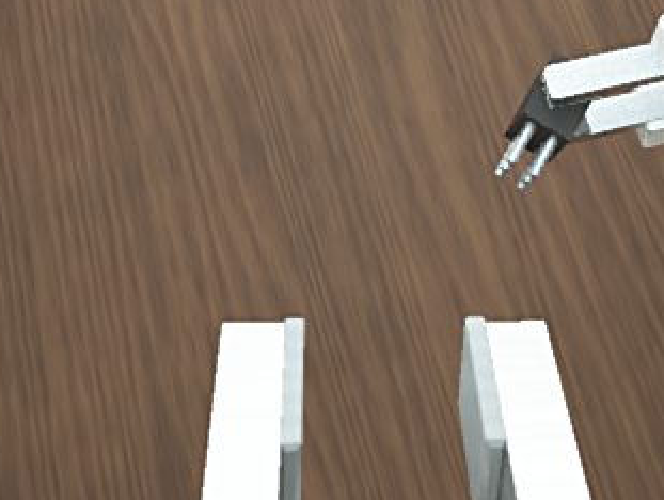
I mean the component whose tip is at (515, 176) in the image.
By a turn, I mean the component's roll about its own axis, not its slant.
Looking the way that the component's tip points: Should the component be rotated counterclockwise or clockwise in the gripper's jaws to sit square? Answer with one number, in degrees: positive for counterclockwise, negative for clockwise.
-12
